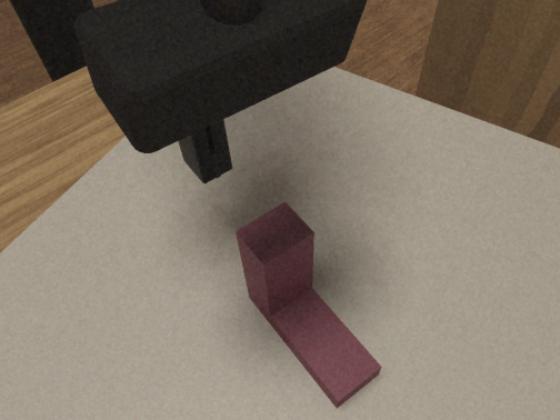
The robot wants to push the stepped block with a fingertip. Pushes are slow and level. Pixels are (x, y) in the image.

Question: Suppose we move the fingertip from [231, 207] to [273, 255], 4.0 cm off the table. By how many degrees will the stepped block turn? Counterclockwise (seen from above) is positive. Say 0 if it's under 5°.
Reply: 0
